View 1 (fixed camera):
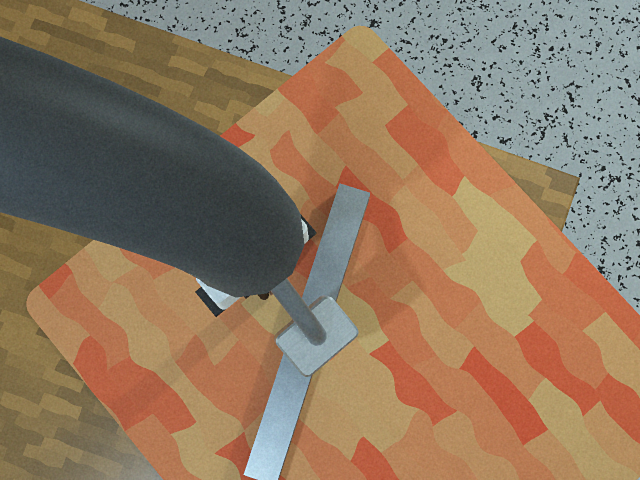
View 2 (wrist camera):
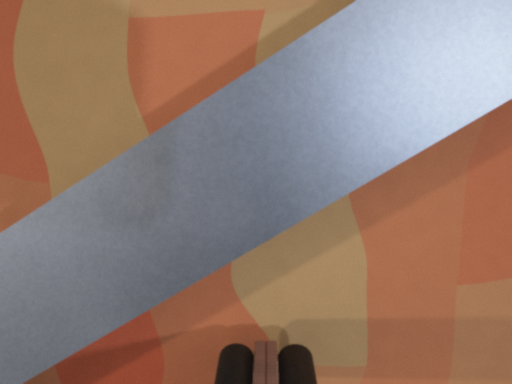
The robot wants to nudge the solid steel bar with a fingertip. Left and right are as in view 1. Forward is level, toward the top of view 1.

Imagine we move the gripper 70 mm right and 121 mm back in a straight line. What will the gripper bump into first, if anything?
The solid steel bar
